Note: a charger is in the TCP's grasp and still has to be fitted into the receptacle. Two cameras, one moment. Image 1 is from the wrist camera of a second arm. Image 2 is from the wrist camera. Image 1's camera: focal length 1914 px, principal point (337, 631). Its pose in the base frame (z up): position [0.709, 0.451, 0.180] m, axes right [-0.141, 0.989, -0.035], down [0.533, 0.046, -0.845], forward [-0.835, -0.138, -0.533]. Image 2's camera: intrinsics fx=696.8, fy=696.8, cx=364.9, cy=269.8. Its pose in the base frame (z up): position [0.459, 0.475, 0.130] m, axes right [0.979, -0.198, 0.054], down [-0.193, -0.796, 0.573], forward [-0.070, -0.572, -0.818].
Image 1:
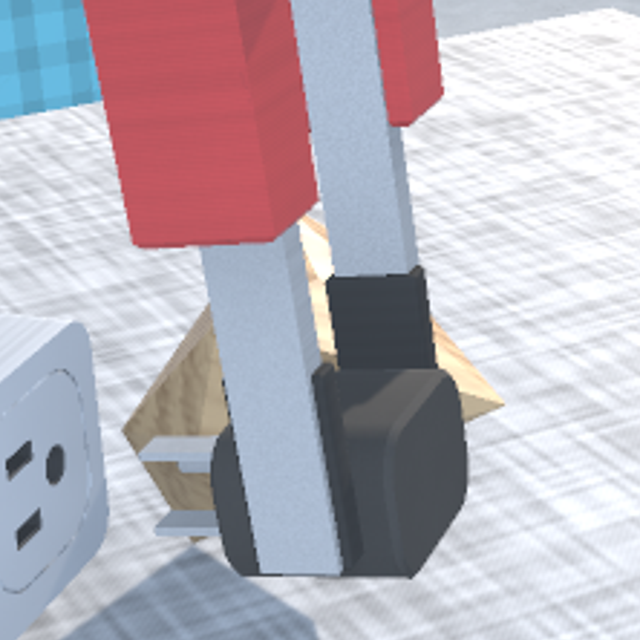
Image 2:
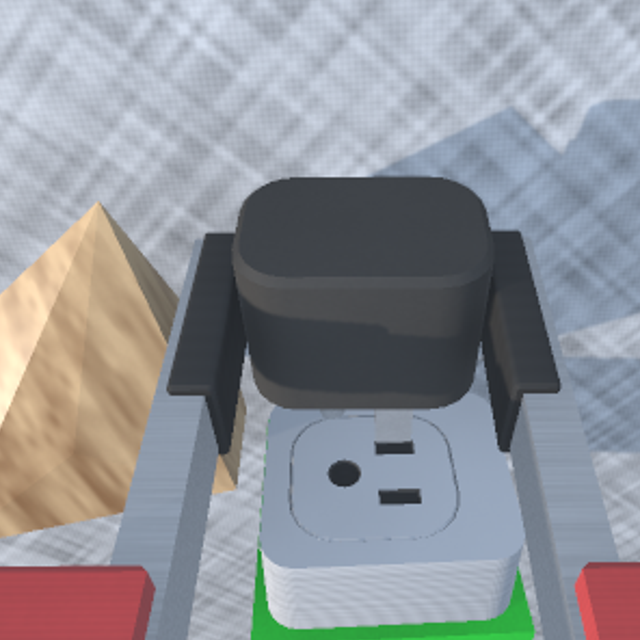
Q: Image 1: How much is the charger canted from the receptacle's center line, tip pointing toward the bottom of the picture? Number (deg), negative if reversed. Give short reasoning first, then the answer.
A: Tip at (166, 473)
30 mm back along its center line: (341, 472)
If it were straight, that would be at (343, 498)
The difference has a component of 25.7 px toward the top of the picture
At about 6.49 px/mm, that's 25.7 / 6.49 = 4.0 mm
Its back end leans asin(4.0 / 30) = 8° that way, so its tip points toward the bottom of the picture
Final answer: 8
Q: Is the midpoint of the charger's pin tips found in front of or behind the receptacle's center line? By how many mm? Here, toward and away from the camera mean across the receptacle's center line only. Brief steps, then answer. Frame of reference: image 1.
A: Image 1: tip at (166, 473), receptacle at (39, 480)
Image 2: tip at (364, 409), receptacle at (372, 472)
Let g be the gap along the axis, d the offset away from image 1's camera, and s the offset downward in image 1
s ≈ -4.2 mm
In image 1 it looks 19.8 mm out along the axis: 0.89 g + 0.46 d = 19.8
In image 2 it looks -1.9 mm across the axis (right is positive): -0.9 d + 0.43 s = -1.9
Solving: g = 22.2 mm, d = 0.1 mm
Final answer: Behind, 0.1 mm
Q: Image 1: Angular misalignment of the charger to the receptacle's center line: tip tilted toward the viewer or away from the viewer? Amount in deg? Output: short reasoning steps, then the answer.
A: If it were straight, the charger would be seen about 66° from end-on
It's seen about 63° from end-on
Its back end leans 66 - 63 = 3° toward the viewer, so its tip points away from the viewer
Final answer: Away, 3°
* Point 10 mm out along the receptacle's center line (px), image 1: (94, 488)
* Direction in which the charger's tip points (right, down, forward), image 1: [-0.93, -0.02, 0.37]
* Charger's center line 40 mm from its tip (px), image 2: (363, 248)
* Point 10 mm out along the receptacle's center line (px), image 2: (373, 439)
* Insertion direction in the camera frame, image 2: [-0.01, 0.82, 0.57]
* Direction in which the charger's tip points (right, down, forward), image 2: [0.00, 0.73, 0.68]
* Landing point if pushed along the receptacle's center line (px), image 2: (363, 486)
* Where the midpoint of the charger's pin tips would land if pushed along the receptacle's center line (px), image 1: (42, 455)
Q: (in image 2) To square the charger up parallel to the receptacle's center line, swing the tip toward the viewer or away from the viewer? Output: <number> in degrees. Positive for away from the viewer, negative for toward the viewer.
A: -8
